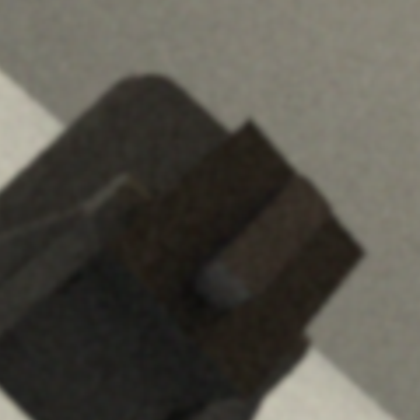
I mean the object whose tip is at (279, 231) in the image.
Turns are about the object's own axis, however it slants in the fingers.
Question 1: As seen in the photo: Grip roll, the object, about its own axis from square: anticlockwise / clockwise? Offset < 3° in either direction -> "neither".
Clockwise
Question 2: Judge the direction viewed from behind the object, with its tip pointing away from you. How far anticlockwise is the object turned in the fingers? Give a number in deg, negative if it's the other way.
7
